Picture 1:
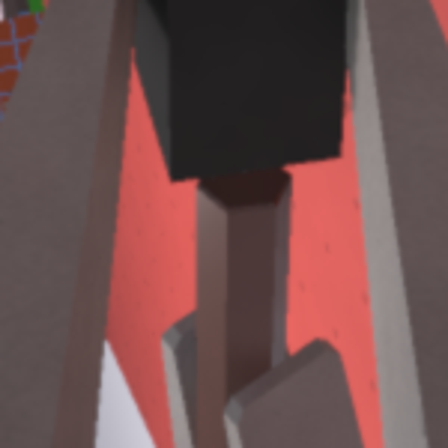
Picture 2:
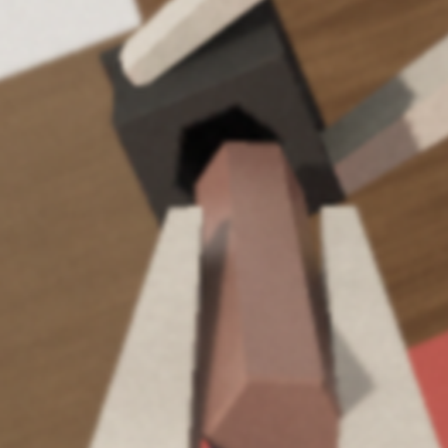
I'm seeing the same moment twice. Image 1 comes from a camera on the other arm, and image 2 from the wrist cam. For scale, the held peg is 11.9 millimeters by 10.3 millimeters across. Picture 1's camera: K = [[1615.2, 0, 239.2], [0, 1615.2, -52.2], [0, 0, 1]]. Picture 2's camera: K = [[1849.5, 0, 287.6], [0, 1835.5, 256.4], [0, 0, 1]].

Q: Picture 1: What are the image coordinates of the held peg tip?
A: (244, 178)

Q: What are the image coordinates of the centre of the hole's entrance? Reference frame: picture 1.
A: (234, 113)

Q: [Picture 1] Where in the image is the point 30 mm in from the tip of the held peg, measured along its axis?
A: (241, 346)

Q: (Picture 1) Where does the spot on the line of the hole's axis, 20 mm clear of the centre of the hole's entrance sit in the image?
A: (232, 239)

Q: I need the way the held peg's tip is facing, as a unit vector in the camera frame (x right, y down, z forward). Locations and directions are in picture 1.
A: [0.01, -0.81, -0.58]

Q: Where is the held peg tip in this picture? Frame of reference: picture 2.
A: (249, 186)

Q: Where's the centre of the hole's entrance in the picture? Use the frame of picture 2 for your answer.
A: (231, 163)

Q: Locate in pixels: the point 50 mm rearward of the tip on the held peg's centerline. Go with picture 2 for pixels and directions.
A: (268, 346)

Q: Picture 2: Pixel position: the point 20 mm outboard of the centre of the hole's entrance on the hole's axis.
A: (241, 208)

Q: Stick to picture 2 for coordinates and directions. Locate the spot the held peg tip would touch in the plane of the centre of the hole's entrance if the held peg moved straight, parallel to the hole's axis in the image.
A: (244, 167)

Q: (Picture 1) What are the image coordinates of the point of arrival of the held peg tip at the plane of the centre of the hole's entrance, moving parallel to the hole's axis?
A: (245, 118)

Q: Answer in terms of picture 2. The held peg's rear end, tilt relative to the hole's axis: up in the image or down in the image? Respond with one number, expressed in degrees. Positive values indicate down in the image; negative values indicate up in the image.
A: +1.5

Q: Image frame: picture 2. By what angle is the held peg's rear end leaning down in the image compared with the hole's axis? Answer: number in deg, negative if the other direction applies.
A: +1.5

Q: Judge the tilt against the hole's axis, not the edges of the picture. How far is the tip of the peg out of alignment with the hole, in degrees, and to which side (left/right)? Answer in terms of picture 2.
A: 1.7 degrees, right

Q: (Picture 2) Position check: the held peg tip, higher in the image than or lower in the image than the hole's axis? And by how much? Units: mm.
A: Lower, 0.4 mm

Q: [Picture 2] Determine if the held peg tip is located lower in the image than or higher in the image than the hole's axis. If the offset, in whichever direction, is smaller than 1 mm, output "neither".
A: neither

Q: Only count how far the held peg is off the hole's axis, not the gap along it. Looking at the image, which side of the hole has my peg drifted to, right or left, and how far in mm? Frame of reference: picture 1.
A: Right, 1.3 mm

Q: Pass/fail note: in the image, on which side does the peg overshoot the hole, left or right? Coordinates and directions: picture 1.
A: Right
